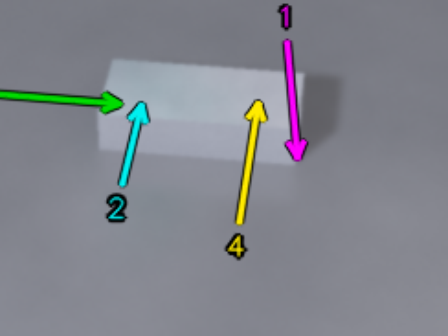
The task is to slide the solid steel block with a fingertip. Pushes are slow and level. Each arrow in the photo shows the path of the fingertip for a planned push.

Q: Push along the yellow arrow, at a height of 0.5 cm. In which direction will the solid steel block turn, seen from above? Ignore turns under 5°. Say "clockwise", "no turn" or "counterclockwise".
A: counterclockwise

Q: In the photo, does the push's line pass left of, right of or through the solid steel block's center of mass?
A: Right of it

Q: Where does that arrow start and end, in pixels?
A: From (239, 222) to (258, 103)
